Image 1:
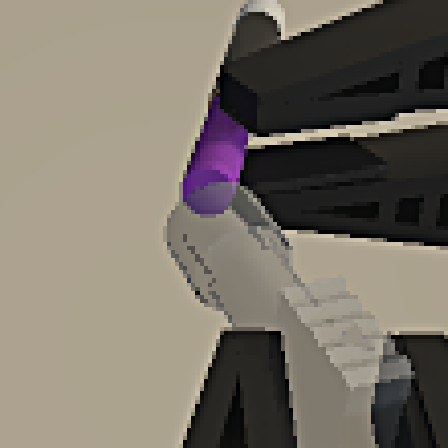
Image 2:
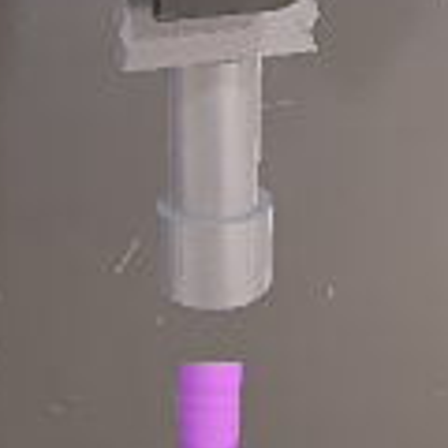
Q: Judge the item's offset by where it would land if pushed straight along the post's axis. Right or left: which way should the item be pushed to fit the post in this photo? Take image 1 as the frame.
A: It should be pushed to the left.
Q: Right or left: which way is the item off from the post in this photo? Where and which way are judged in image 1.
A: It's off to the right.
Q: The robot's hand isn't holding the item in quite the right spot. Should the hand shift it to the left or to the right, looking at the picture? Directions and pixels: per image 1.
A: It should shift it to the left.
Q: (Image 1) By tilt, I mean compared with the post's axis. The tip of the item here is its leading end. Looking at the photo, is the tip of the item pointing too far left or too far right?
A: It's pointing too far left.
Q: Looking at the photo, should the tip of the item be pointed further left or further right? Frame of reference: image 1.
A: It should be pointed further right.
